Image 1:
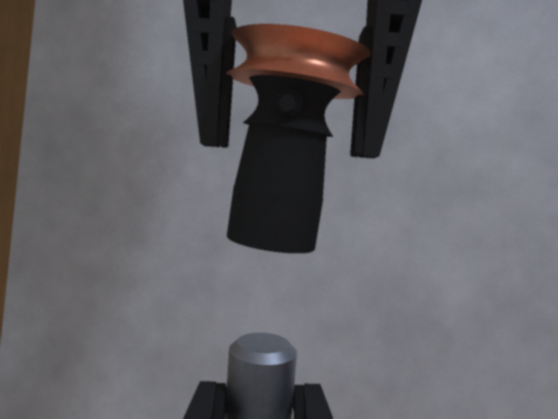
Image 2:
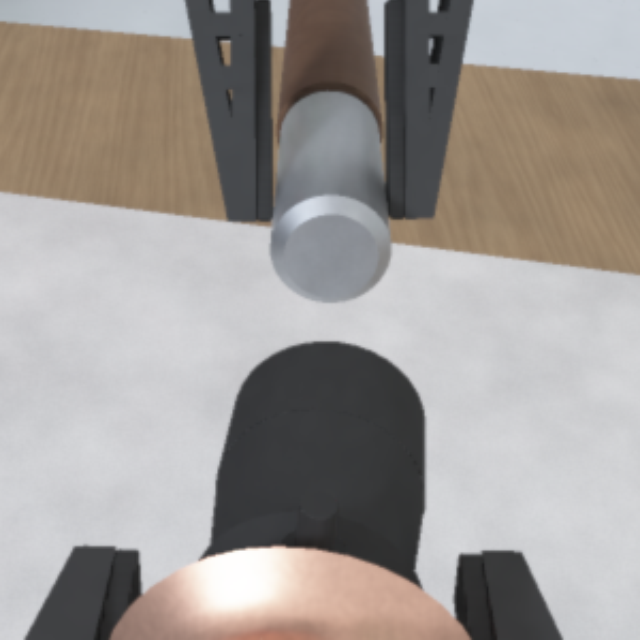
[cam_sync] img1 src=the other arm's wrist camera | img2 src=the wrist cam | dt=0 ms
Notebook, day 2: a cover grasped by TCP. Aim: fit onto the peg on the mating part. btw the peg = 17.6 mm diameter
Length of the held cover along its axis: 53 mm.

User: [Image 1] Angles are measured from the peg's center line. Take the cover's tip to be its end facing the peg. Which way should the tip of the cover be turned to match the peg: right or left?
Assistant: Right
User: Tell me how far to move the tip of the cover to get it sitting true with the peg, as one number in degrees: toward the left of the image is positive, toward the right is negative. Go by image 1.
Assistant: -5°
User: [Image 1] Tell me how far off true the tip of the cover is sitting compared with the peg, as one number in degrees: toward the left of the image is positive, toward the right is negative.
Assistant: 5°
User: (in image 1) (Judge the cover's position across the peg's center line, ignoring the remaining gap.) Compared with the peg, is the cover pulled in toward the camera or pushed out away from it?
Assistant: Pushed out
